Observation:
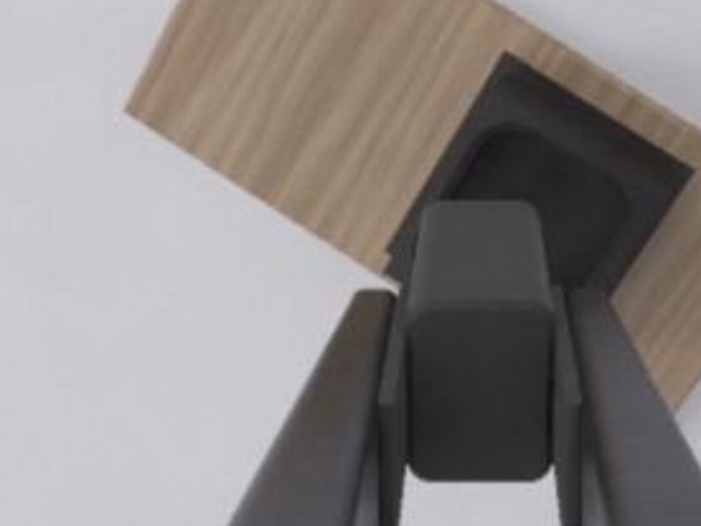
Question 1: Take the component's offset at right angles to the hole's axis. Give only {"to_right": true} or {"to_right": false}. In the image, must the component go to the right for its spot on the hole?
{"to_right": true}

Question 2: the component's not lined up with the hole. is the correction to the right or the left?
to the right

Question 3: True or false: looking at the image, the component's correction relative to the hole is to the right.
True

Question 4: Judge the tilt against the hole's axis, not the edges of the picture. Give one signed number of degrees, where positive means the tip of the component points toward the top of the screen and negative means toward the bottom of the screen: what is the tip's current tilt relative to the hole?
-5

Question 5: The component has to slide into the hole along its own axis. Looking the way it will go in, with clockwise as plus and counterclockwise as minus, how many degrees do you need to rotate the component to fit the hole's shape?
+31°

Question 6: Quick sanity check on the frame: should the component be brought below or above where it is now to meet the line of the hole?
Above

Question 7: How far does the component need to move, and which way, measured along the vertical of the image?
3 mm toward the top

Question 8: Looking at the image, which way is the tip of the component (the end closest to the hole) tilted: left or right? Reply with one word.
left
